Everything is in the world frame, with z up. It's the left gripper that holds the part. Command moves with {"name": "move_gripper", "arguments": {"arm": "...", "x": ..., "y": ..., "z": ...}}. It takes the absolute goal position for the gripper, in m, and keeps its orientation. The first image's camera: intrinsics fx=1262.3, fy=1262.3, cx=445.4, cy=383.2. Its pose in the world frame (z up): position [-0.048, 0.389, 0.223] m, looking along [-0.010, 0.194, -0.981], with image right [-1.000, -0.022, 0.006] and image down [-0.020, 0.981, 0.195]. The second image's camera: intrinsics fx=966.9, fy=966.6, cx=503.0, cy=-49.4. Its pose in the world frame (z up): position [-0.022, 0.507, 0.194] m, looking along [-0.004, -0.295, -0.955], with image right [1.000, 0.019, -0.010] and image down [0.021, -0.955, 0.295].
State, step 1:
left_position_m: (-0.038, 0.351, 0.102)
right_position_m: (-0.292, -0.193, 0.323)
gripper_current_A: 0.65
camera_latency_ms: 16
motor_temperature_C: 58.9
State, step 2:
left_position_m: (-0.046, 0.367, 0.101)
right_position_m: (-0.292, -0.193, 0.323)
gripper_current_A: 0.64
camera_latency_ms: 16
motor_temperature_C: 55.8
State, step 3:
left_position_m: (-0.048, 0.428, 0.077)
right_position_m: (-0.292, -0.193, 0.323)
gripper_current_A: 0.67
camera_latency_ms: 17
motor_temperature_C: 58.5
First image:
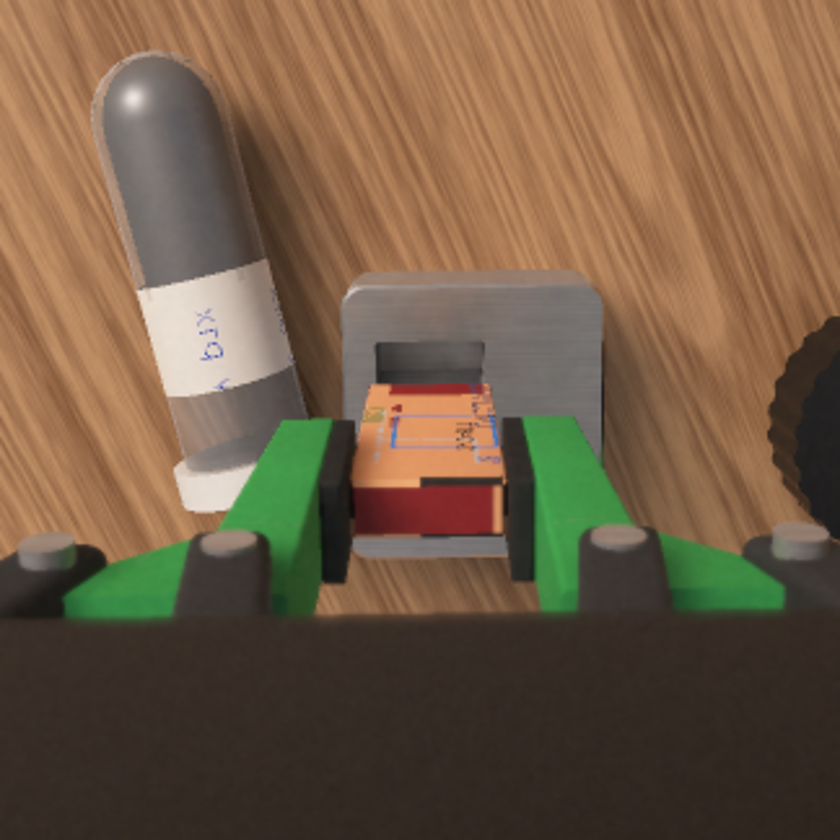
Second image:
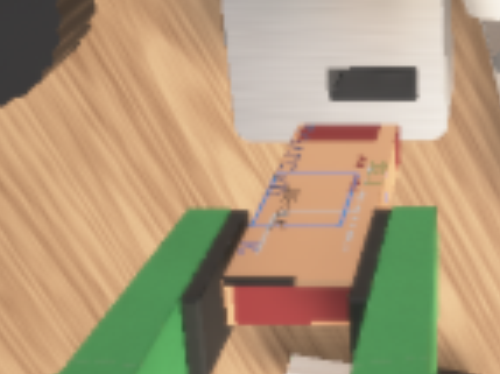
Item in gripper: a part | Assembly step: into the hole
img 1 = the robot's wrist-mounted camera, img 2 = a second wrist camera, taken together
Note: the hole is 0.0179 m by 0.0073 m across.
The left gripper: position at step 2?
(-0.046, 0.367, 0.101)

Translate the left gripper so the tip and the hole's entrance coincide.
{"name": "move_gripper", "arguments": {"arm": "left", "x": -0.048, "y": 0.427, "z": 0.051}}

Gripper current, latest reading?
0.67 A

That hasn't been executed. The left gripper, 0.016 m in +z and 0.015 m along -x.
{"name": "move_gripper", "arguments": {"arm": "left", "x": -0.063, "y": 0.428, "z": 0.093}}
